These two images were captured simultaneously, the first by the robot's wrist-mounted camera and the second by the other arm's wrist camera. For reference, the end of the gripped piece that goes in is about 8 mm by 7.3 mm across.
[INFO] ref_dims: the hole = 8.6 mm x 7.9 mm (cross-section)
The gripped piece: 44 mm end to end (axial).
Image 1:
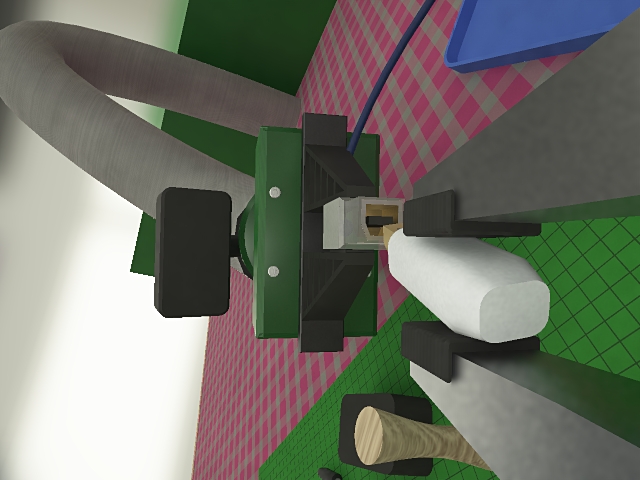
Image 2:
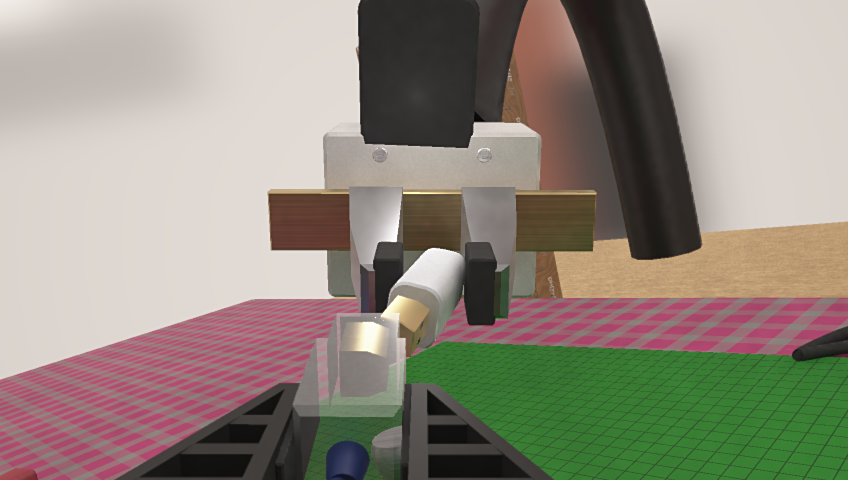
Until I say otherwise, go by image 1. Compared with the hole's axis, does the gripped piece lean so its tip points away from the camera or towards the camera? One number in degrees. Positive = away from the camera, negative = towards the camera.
2
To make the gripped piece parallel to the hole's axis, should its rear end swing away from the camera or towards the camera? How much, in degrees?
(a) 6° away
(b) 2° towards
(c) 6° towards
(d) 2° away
d
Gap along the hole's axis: 6.4 mm
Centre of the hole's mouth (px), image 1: (381,220)
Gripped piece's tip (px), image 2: (394,339)
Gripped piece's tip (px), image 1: (399,238)
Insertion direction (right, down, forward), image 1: [-0.19, 0.01, 0.98]
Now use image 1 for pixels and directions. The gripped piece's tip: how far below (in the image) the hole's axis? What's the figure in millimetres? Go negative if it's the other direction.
4.9
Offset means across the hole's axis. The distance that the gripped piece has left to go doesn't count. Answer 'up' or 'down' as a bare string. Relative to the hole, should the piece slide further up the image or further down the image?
up
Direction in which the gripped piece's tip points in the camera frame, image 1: [-0.18, -0.26, 0.95]
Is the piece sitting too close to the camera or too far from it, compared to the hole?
Too far
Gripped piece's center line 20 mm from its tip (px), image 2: (422,303)
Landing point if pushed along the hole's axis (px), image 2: (393,354)
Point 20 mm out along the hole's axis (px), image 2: (375,303)
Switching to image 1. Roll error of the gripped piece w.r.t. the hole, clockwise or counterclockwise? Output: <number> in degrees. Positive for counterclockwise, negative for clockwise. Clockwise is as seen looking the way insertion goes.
10
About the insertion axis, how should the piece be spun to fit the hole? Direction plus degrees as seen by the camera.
CW 10°
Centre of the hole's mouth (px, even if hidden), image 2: (368,343)
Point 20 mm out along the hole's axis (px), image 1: (415,213)
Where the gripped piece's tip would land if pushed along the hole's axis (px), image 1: (389,238)
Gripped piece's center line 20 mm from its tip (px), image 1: (437,262)
